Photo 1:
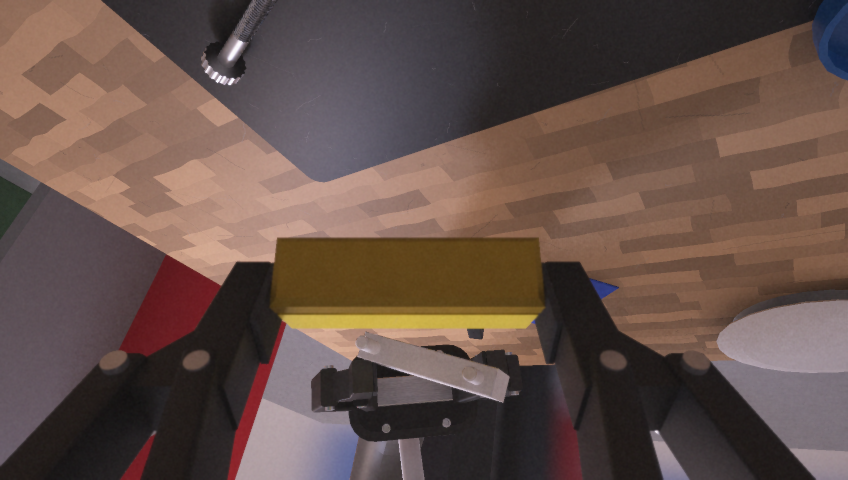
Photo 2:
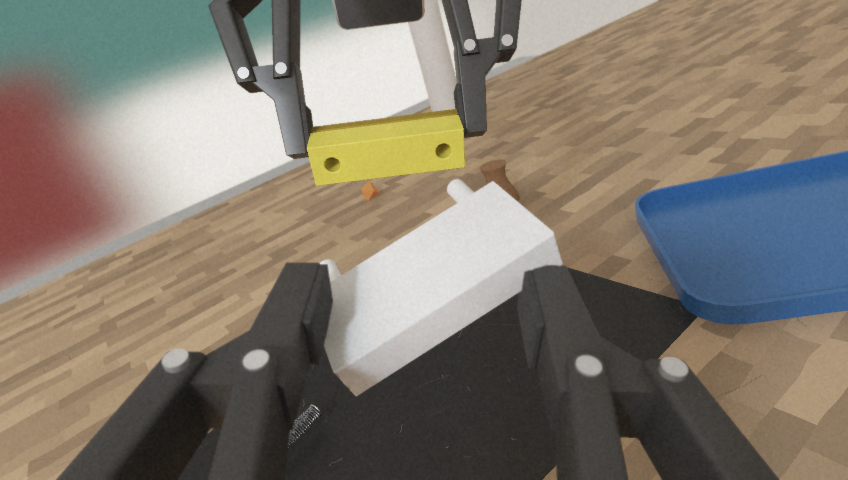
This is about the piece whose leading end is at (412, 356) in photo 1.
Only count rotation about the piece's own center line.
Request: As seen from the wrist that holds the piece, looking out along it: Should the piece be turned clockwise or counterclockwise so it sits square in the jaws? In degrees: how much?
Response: clockwise, 23°

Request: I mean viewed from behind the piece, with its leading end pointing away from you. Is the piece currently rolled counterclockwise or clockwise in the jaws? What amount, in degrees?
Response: counterclockwise, 23°

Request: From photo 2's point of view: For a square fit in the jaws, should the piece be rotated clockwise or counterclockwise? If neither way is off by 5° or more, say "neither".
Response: clockwise

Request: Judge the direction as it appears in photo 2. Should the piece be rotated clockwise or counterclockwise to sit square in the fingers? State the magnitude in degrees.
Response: clockwise, 23°
